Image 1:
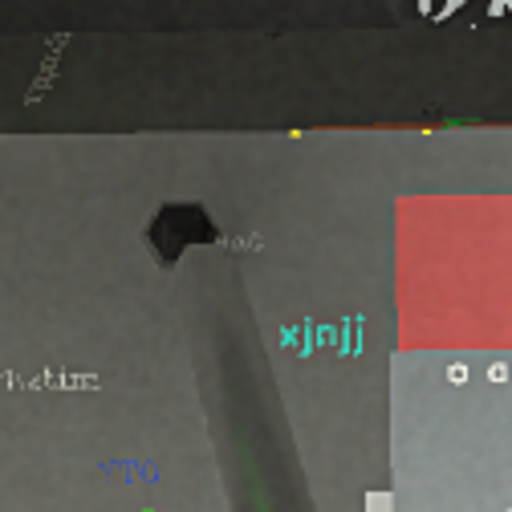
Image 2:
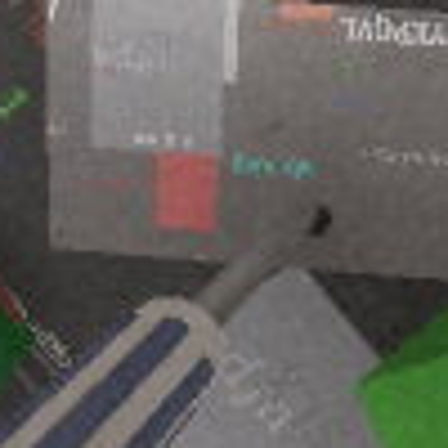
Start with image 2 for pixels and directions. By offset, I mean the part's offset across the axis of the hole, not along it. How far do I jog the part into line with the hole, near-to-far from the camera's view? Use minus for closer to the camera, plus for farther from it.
+1.9 mm
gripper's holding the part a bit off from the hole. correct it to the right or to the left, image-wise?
to the right
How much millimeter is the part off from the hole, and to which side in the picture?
2.8 mm to the left
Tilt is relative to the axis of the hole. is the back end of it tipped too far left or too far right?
left
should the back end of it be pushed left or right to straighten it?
right
